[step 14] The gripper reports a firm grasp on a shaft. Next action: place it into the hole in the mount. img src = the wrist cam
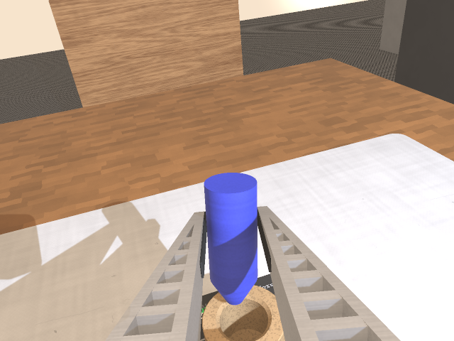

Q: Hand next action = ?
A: Tilt the shaft's top 3.9 degrees to the left and 10.4 degrees toward the viewer, pivoting on its bottom. Shift the shaft 3.0 mm to the right and 6.8 mm toward the viewer. Then push it straight in.
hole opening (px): (243, 317)
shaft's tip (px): (234, 298)
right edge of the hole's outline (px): (267, 314)
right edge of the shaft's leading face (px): (243, 298)
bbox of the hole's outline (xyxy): [219, 296, 268, 339]
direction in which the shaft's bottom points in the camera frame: [0.04, 0.93, 0.36]
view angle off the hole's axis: 36.1 degrees
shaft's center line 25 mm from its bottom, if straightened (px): (229, 258)
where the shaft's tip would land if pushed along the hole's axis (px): (235, 304)
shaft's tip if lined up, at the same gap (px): (242, 311)
